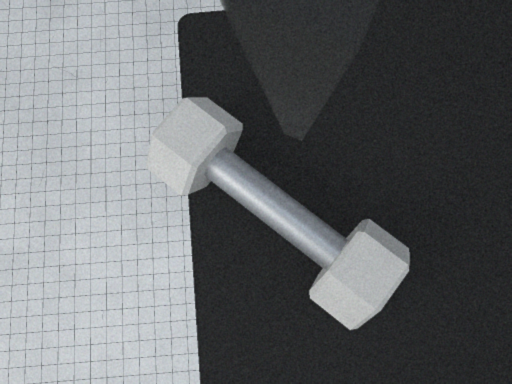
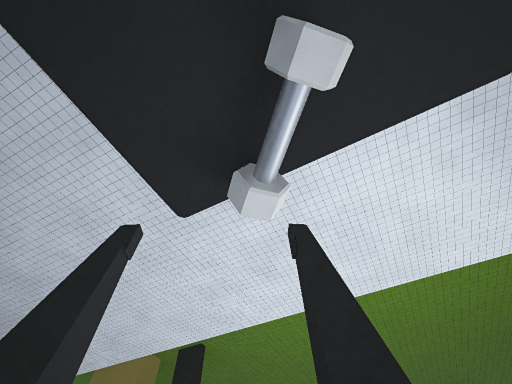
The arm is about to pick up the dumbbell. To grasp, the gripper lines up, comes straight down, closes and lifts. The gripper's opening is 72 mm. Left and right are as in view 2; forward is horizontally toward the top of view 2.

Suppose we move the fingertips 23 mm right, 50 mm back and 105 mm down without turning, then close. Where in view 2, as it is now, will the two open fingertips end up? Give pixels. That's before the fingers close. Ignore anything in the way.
(219, 191) and (293, 191)

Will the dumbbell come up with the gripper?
No.

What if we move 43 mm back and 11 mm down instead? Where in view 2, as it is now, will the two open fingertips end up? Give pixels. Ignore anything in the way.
(166, 266) and (280, 265)

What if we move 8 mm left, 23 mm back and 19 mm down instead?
(150, 235) and (268, 234)

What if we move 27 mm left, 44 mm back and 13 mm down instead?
(124, 266) and (237, 265)
